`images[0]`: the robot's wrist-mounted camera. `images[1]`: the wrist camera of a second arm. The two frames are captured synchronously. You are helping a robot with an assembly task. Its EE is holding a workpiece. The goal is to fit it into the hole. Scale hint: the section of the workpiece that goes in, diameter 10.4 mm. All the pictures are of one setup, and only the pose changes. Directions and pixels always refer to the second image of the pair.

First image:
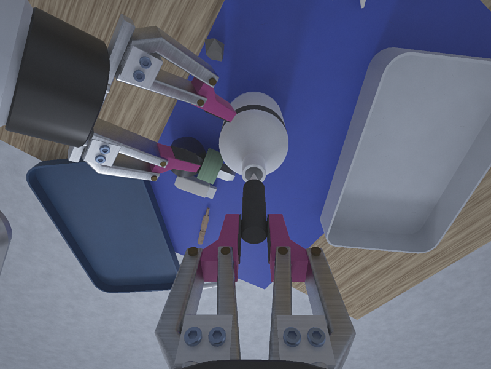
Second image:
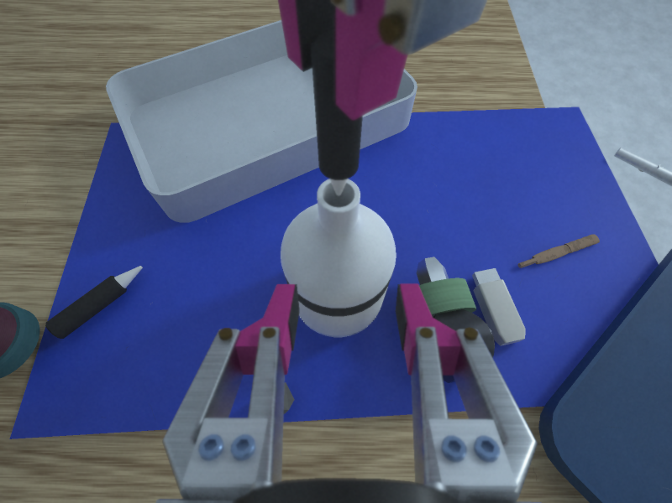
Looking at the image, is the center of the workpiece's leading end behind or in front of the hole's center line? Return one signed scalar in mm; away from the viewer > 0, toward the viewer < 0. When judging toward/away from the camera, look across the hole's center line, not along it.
0.0
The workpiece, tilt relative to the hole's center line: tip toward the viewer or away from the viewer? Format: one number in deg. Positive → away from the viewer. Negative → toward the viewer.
0
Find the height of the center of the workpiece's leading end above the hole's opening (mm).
0.1

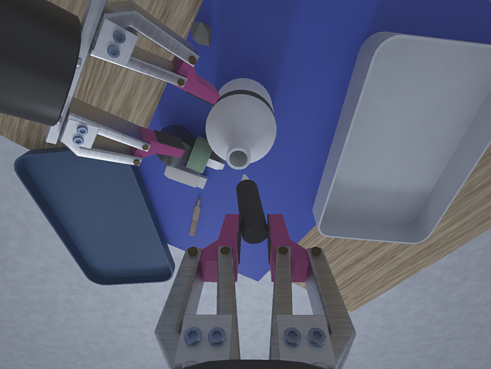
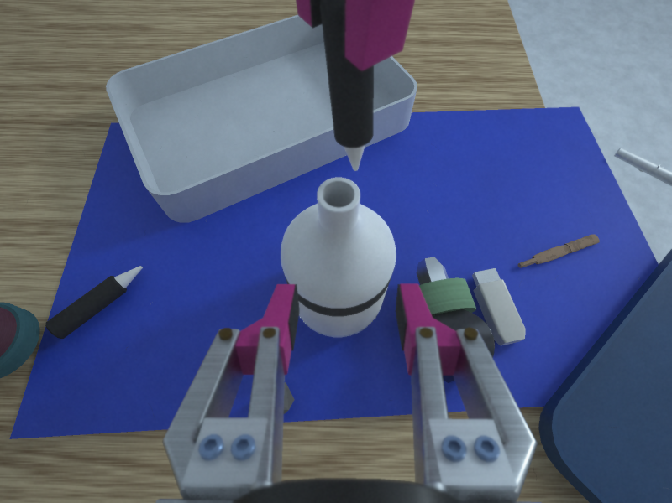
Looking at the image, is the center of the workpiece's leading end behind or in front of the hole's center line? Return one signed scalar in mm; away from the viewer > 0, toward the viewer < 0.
10.6
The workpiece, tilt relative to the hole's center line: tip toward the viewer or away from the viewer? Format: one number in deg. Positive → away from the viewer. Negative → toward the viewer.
-5
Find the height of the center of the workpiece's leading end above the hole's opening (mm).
3.5

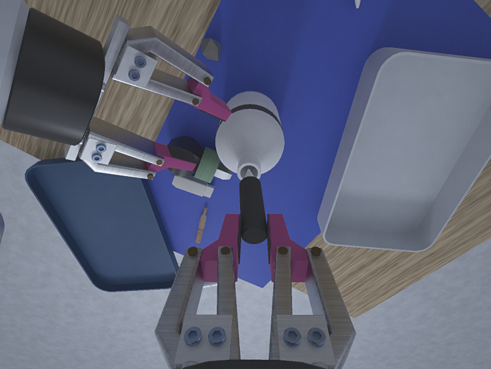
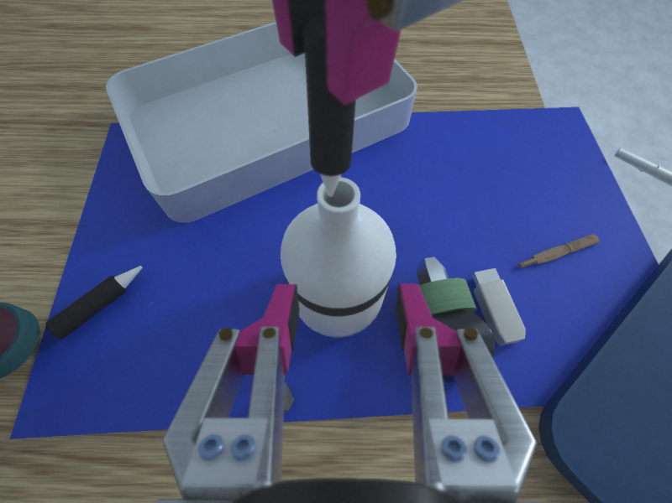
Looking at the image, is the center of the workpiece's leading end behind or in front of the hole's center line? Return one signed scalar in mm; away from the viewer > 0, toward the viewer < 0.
-2.6
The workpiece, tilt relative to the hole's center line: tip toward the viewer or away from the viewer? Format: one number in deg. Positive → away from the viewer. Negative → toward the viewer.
-5
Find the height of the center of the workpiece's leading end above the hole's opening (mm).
2.9

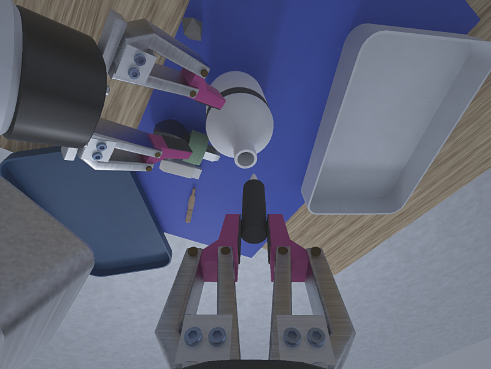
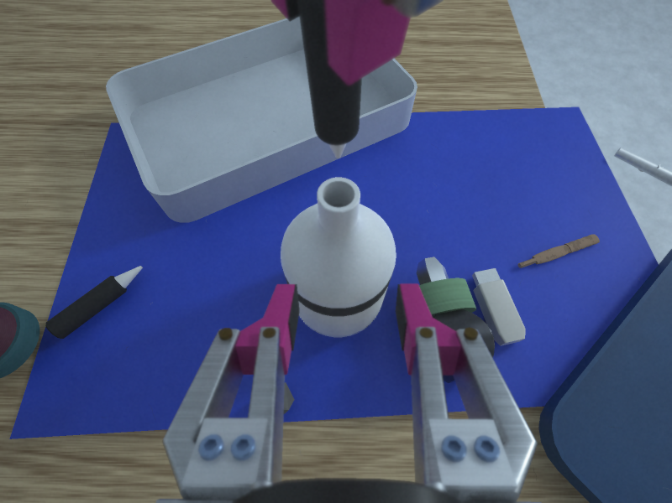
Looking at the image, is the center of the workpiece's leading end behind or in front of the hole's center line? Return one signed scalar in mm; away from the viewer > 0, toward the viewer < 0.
4.9
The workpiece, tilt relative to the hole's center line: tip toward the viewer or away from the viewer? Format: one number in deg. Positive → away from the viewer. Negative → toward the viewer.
10
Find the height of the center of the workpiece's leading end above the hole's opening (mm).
17.4
